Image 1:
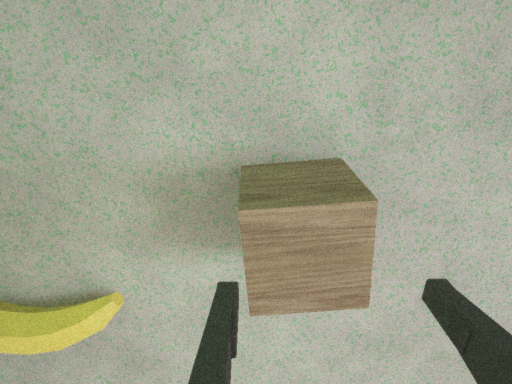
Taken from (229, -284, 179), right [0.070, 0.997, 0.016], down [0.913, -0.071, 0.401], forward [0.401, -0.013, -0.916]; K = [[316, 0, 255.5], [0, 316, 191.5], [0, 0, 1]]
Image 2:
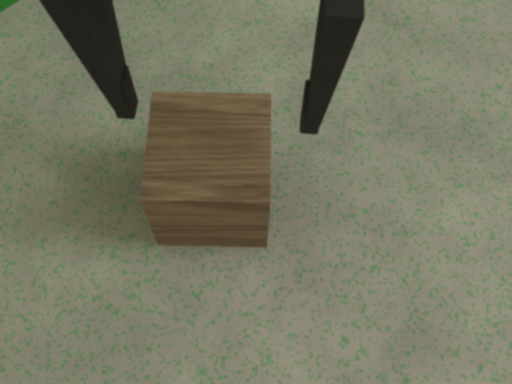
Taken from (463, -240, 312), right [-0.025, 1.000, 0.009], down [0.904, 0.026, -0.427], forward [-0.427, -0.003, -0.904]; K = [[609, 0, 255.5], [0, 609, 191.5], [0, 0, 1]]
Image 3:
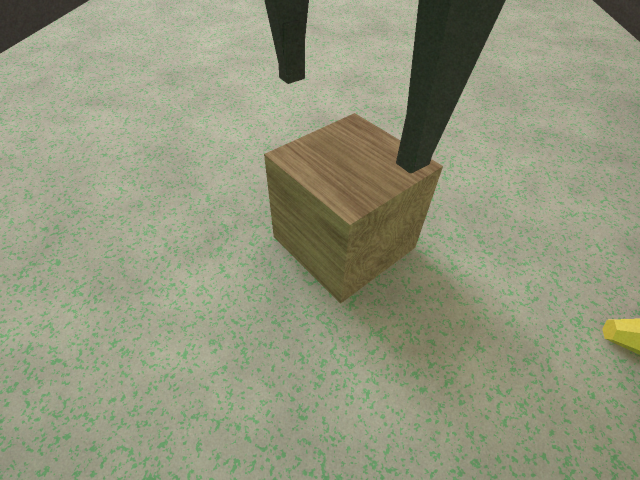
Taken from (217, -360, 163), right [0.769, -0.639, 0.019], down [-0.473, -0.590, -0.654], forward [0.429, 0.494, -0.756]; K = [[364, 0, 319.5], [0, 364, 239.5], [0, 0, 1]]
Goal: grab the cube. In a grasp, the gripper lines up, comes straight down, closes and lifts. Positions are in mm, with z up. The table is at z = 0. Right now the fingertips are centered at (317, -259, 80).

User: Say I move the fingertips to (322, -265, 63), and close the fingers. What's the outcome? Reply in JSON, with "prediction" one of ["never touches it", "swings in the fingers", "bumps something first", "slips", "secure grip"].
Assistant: {"prediction": "never touches it"}

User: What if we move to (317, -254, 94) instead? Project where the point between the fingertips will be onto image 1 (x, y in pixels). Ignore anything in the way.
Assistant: (353, 314)

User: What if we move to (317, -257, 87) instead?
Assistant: (339, 302)
